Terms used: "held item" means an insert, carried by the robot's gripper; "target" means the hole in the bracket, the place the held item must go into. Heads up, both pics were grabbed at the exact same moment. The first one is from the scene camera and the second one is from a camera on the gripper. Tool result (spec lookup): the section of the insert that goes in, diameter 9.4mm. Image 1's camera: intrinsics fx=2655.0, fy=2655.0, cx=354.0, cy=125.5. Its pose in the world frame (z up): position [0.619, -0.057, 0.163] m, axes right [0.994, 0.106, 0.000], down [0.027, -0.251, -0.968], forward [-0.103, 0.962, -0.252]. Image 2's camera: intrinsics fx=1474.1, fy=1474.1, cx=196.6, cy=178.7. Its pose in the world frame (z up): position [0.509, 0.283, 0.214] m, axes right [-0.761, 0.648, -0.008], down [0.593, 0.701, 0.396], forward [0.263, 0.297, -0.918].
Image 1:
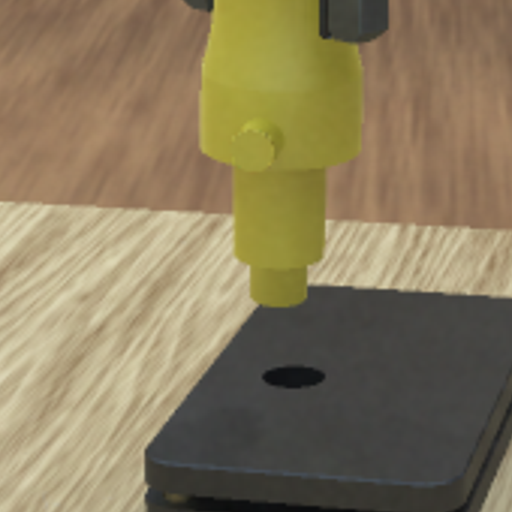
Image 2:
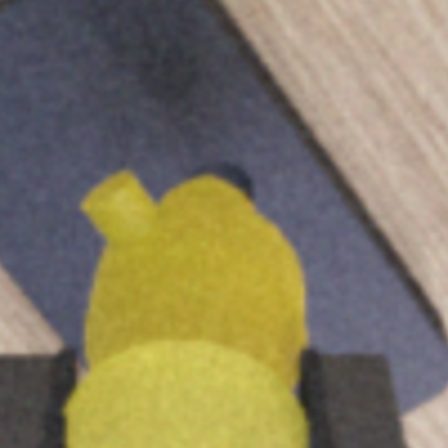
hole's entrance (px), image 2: [218, 193]
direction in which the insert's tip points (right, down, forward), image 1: [-0.03, 0.96, 0.28]
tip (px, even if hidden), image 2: [207, 206]

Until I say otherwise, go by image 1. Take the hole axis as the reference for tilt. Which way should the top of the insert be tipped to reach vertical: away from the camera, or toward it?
away

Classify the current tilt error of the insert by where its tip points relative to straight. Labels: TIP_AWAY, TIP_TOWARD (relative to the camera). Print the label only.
TIP_AWAY

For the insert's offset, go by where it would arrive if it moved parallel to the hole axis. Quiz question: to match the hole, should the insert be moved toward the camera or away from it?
Away from it

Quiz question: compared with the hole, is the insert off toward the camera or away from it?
Toward it
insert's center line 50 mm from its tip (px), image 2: [189, 398]

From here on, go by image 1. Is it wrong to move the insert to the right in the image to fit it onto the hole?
No

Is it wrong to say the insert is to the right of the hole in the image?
Yes
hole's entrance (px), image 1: [293, 377]
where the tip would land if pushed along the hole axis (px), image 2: [207, 164]
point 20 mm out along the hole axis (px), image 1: [292, 260]
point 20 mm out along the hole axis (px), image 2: [219, 252]
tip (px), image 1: [278, 297]
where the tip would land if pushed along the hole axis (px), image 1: [278, 386]

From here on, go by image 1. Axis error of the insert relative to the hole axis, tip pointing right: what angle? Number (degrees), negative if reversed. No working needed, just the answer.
-1
